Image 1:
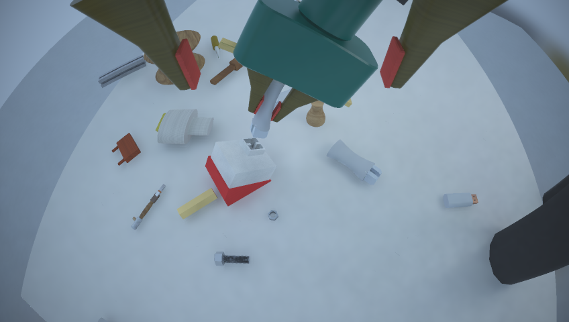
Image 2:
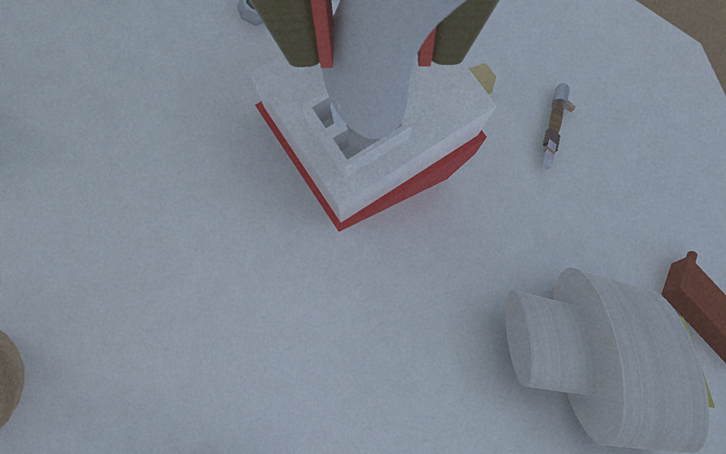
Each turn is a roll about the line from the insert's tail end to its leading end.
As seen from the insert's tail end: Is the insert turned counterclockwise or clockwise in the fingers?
Counterclockwise
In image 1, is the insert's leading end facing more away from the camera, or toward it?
Away
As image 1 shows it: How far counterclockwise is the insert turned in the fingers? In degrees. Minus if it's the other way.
13
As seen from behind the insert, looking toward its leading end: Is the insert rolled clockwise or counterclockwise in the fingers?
Counterclockwise
